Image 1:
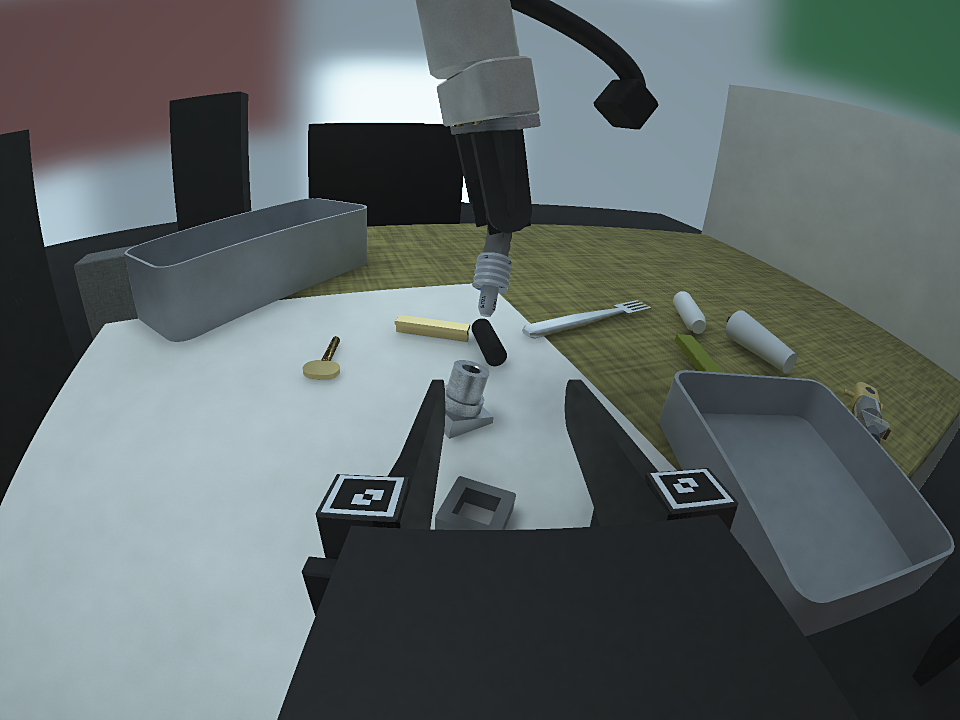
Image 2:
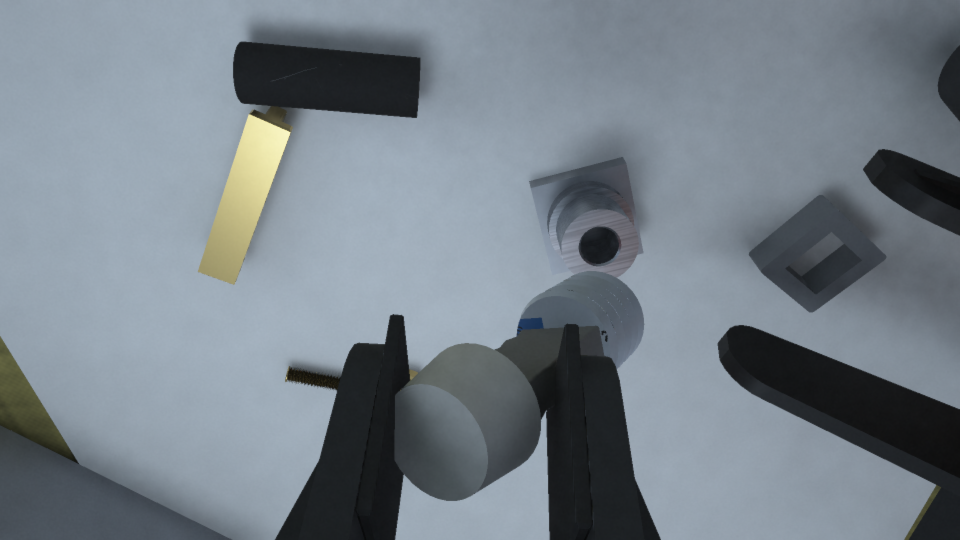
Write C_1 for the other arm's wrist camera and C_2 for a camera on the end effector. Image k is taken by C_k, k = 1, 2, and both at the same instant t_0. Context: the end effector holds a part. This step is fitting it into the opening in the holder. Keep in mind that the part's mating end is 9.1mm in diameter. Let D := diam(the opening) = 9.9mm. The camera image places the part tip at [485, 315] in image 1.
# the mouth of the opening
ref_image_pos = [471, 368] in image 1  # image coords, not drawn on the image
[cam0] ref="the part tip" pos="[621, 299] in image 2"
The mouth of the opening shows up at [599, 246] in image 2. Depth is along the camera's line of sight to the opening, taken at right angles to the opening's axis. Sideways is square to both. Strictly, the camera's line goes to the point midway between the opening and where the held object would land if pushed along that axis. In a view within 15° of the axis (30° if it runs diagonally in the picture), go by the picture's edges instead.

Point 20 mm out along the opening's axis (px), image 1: [482, 334]
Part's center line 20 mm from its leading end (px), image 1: [491, 278]
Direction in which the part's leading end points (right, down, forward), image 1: [-0.16, 0.98, -0.13]
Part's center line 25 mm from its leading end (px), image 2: [575, 334]
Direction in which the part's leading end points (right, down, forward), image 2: [0.52, -0.22, 0.83]
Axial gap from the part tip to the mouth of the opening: 30 mm
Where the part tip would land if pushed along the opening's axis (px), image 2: [599, 252]
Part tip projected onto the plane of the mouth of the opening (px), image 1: [469, 368]
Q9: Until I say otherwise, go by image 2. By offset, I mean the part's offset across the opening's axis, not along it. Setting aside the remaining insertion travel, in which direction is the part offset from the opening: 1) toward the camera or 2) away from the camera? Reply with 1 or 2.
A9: 2
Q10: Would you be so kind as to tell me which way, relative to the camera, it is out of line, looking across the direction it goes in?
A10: Away from the camera
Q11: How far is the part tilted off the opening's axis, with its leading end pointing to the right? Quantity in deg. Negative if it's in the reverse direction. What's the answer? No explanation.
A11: 23
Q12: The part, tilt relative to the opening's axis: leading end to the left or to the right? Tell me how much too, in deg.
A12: 23° right
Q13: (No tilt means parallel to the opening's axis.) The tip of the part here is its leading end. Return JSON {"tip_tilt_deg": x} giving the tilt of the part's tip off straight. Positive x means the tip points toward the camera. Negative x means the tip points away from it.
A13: {"tip_tilt_deg": -19}
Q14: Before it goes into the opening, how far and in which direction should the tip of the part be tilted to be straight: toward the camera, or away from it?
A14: 19° toward the camera
